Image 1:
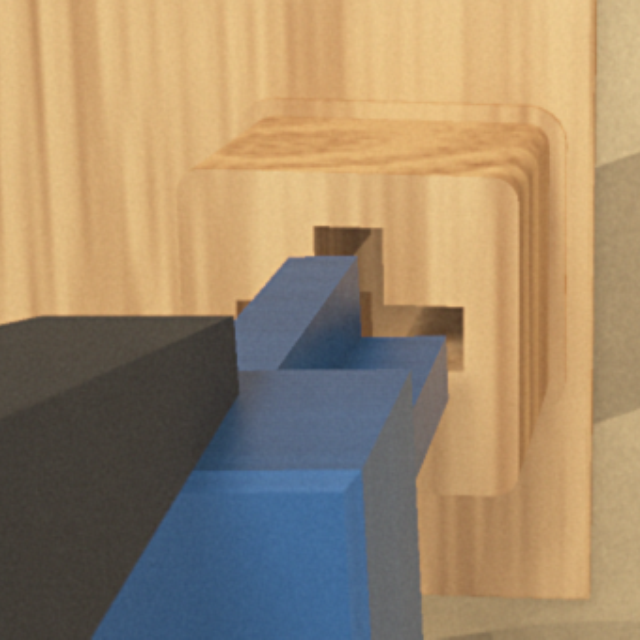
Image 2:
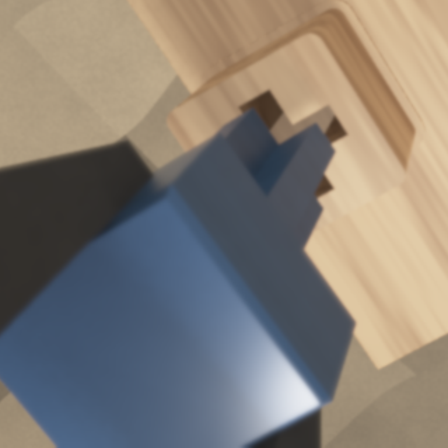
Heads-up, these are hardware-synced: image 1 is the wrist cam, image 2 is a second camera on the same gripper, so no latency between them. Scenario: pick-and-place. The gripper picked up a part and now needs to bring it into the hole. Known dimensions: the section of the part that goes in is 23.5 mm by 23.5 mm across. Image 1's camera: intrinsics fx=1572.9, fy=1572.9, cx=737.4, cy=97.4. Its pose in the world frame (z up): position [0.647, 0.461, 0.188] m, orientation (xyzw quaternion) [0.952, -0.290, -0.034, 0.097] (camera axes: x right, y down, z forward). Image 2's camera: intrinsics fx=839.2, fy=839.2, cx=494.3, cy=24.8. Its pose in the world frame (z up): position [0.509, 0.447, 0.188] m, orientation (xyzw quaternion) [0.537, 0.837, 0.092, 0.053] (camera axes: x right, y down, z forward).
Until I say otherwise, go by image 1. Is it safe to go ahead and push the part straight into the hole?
Yes. It's lined up and straight, so slide it straight in.
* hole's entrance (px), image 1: (350, 336)
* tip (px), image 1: (329, 368)
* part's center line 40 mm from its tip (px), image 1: (205, 567)
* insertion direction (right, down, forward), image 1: [0.01, -0.20, 0.98]
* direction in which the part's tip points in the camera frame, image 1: [-0.02, -0.20, 0.98]
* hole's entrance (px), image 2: (287, 148)
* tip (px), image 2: (274, 167)
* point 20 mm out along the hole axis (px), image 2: (260, 189)
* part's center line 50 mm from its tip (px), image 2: (169, 318)
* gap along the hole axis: 9 mm
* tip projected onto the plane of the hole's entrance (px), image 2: (286, 149)
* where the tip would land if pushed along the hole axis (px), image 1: (352, 335)

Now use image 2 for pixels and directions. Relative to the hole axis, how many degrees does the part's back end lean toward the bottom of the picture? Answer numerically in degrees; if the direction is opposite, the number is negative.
1

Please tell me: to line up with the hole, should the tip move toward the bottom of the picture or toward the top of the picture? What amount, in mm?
0 mm

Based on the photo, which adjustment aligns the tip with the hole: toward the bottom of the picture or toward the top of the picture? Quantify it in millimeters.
0 mm
